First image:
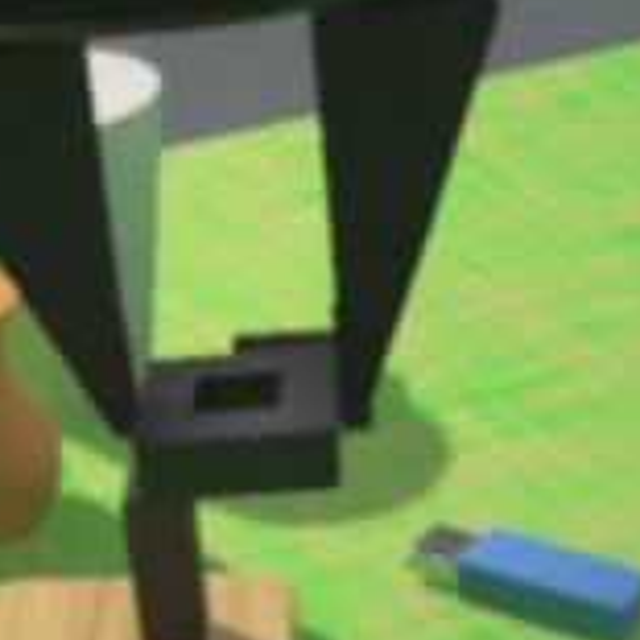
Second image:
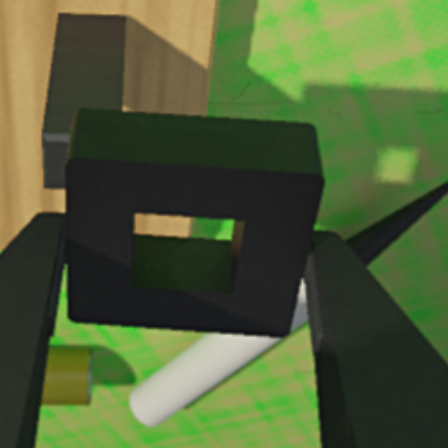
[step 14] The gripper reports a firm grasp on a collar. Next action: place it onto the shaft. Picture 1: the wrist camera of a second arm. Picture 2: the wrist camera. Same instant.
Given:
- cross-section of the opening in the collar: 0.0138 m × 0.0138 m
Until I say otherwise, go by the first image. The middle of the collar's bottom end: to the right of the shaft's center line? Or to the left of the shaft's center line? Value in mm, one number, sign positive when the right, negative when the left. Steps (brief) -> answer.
Leading end at (244, 451), shaft at (156, 483)
Gap along the axis ≈ 5.5 mm
Pushed straight on, it lands at (247, 482)
Its miss has a component of 90.3 px to the right
Scale that way ≈ 6.11 px/mm
Offset = 90.3 / 6.11 = 14.8 mm
=> 14.8
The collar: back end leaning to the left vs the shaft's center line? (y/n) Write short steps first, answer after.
Leading end at (244, 451)
10 mm back along its center line: (237, 392)
If it were straight, that would be at (240, 393)
The difference has a component of 2.3 px to the left
At about 6.38 px/mm, that's 2.3 / 6.38 = 0.4 mm
Its back end leans asin(0.4 / 10) = 2° that way, so its leading end points to the right
=> Yes
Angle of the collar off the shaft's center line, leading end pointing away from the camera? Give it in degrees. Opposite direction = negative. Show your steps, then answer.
If it were straight, the collar would be seen about 61° from end-on
It's seen about 64° from end-on
Its back end leans 64 - 61 = 3° further from the camera, so its leading end points nearer to the camera
=> -3
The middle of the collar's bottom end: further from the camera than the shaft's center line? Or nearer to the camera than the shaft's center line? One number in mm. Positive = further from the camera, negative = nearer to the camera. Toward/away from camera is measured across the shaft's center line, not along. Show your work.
The first image: leading end at (244, 451), shaft at (156, 483)
The second image: leading end at (186, 201), shaft at (81, 167)
Let g be the gap along the axis, d the offset away from the first image's camera, and s the offset to the right in the first image
s ≈ 14.8 mm
In the first image it looks 3.4 mm out along the axis: 0.87 g + 0.49 d - 0.02 s = 3.4
In the second image it looks 3.6 mm out along the axis: 0.71 g - 0.7 d - 0.13 s = 3.6
Solving: g = 5.5 mm, d = -2.3 mm
=> -2.3
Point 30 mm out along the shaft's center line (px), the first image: (133, 306)
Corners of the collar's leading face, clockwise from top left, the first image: (157, 416), (342, 402), (342, 490), (139, 505)
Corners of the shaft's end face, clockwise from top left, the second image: (46, 141), (116, 143), (114, 191), (48, 189)
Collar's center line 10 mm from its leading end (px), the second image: (185, 255)
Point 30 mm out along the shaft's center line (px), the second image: (66, 345)
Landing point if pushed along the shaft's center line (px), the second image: (185, 173)
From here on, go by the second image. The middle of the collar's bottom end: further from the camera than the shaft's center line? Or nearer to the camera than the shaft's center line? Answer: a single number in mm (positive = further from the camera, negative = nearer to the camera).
0.9
